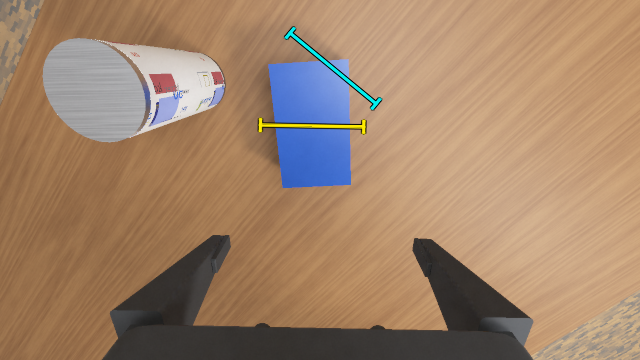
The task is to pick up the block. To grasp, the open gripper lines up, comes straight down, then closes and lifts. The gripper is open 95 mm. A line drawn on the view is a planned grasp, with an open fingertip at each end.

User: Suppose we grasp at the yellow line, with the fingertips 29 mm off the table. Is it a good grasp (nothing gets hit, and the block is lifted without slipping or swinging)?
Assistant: Yes

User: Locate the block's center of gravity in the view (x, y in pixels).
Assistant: [313, 124]
